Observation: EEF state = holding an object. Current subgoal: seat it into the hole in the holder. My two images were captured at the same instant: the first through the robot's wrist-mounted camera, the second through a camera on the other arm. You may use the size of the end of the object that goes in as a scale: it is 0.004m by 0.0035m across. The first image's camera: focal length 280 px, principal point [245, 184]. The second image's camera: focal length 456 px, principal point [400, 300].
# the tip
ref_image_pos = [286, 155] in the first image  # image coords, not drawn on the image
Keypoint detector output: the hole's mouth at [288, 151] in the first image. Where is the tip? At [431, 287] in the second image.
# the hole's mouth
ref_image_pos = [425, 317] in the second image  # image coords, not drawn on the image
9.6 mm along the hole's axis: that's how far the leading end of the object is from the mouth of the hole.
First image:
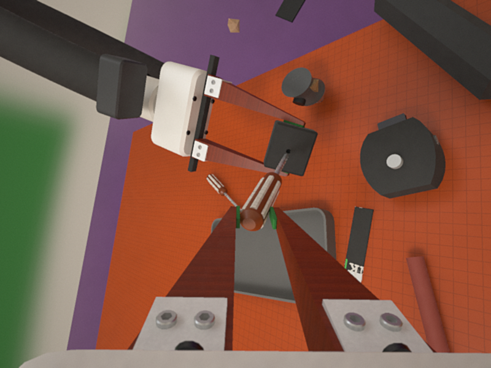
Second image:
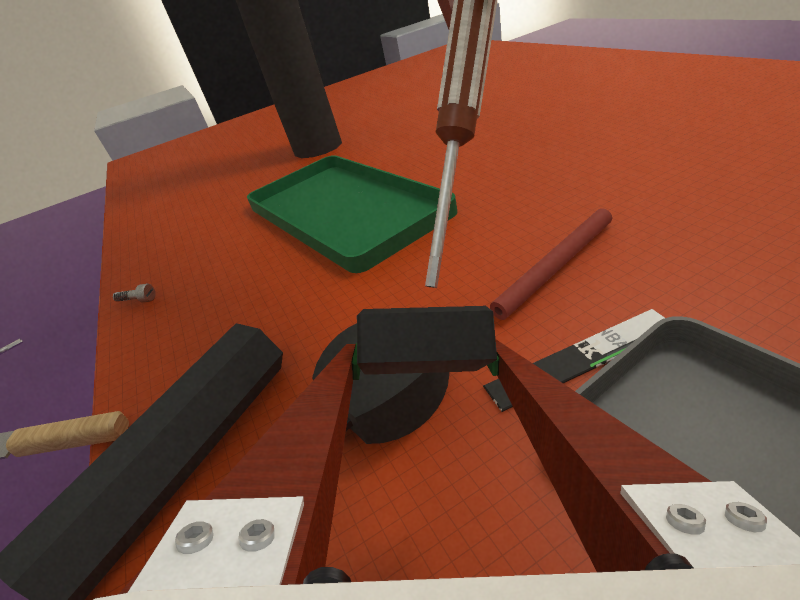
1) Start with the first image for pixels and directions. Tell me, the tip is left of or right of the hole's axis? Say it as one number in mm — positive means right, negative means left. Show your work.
Tip at [286, 155], hole at [288, 151]
Gap along the axis ≈ 9.6 mm
Pushed straight in, it lands at [285, 153]
Its miss has a component of 3.1 px left
Scale that way ≈ 1.19 px/mm
Offset = 3.1 / 1.19 = 2.6 mm
Answer: -2.6
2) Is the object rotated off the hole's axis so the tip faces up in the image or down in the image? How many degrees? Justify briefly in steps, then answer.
Tip at [286, 155]
50 mm back along its center line: [272, 180]
If it were straight, that would be at [294, 173]
The difference has a component of 8.6 px down in the image
At about 1.46 px/mm, that's 8.6 / 1.46 = 5.9 mm
Its rear end leans asin(5.9 / 50) = 7° that way, so its tip points up in the image
Answer: 7° up
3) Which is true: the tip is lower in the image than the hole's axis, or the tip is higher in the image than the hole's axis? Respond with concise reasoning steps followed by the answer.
Tip at [286, 155], hole at [288, 151]
Gap along the axis ≈ 9.6 mm
Pushed straight in, it lands at [285, 153]
Its miss has a component of 1.8 px down in the image
Scale that way ≈ 1.16 px/mm
Offset = 1.8 / 1.16 = 1.6 mm
Answer: Lower
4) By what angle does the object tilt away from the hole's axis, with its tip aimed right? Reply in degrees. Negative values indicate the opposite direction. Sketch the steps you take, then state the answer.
Tip at [286, 155]
50 mm back along its center line: [272, 180]
If it were straight, that would be at [294, 173]
The difference has a component of 20.8 px left
At about 1.53 px/mm, that's 20.8 / 1.53 = 13.6 mm
Its rear end leans asin(13.6 / 50) = 16° that way, so its tip points right
Answer: +16
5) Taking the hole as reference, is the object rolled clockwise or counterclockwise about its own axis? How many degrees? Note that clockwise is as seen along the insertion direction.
Can't tell exactly from this view: somewhere between 7° clockwise and 42° counterclockwise. A closer look or another angle would help.
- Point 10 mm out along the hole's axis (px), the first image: [289, 153]
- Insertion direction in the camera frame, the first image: [0.04, -0.32, 0.95]
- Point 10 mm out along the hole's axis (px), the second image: [424, 288]
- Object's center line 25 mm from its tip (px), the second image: [442, 211]
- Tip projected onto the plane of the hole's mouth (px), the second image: [432, 316]
